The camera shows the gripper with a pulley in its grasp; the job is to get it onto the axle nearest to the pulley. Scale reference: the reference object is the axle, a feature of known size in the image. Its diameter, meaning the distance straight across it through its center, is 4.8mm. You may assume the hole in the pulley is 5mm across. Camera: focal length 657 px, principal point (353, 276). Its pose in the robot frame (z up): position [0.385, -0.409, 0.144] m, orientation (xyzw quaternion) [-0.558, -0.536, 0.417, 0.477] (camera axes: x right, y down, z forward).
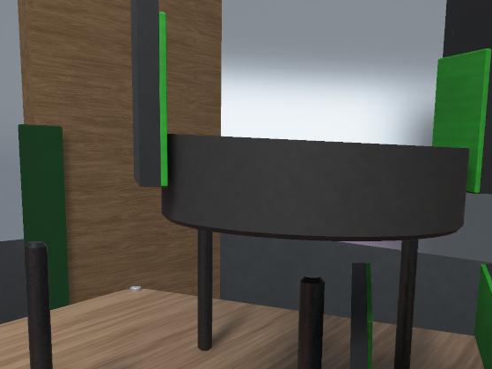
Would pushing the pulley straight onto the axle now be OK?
Yes. It's lined up and straight, so push it straight on.
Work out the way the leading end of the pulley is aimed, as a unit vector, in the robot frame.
[0.00, 0.00, -1.00]
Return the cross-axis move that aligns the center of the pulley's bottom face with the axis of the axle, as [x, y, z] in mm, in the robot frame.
[0.0, 0.0, 0.0]
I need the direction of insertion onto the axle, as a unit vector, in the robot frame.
[0.00, 0.00, -1.00]
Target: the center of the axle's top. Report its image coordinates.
(312, 276)
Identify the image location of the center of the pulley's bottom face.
(314, 219)
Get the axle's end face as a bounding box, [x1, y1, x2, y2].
[304, 274, 320, 277]
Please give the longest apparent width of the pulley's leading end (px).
301
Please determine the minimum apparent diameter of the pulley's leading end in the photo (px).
36
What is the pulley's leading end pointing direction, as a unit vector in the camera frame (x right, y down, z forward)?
[-0.05, 0.98, 0.20]
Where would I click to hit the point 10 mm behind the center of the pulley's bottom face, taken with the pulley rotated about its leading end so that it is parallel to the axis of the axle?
(316, 165)
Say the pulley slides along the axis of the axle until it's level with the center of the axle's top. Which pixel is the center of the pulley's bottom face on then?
(312, 276)
